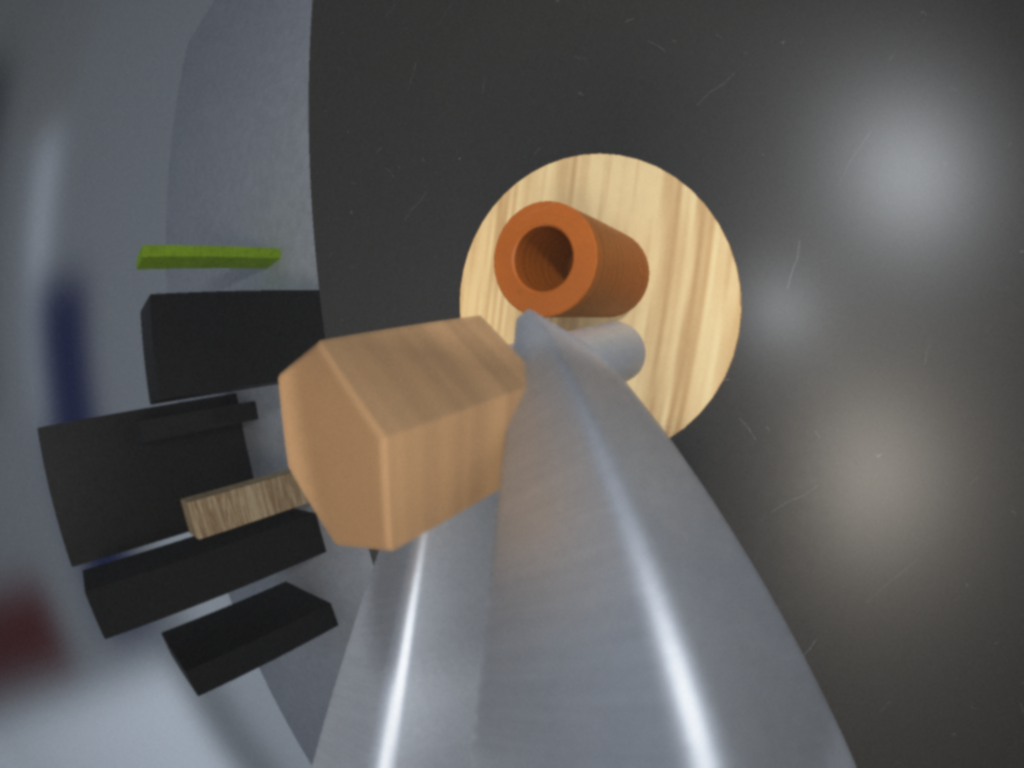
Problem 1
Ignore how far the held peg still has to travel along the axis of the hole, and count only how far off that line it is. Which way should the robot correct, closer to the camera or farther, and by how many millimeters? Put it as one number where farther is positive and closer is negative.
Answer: +28.1 mm
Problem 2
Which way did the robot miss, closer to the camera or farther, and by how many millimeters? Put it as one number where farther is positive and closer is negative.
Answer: -28.1 mm
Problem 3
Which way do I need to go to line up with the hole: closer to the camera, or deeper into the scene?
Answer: Deeper into the scene.
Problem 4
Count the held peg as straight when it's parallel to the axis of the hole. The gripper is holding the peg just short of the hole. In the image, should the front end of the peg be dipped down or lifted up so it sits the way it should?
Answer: down
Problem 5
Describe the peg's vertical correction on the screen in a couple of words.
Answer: Move it up
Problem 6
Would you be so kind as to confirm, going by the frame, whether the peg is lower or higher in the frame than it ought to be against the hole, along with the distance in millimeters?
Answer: Lower, 23.7 mm
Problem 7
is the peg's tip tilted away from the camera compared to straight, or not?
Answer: no
